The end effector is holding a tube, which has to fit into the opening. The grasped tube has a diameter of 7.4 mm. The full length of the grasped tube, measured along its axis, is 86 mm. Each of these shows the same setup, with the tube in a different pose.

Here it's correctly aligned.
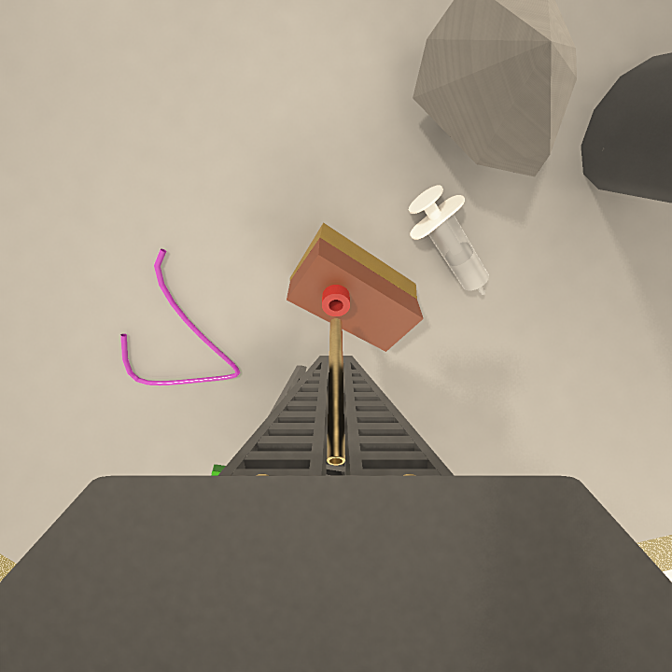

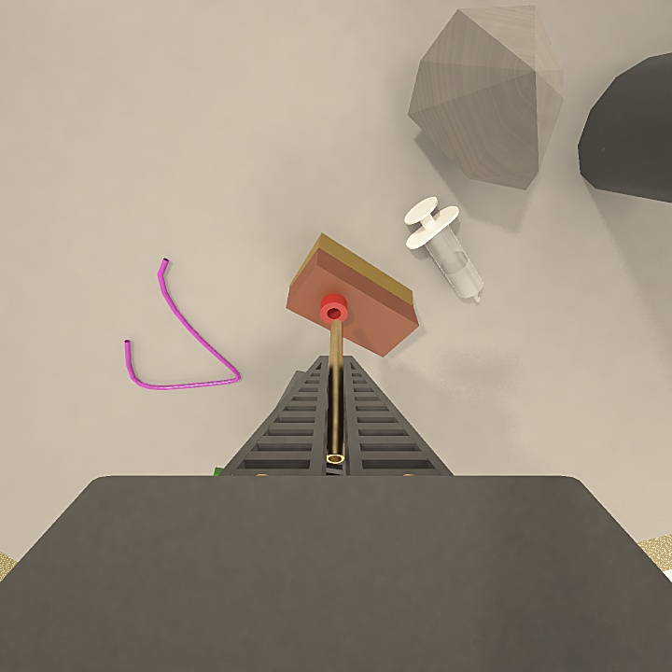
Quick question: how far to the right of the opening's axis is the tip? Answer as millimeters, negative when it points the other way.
+2
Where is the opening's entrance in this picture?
[333, 313]
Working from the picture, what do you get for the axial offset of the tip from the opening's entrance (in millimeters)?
19
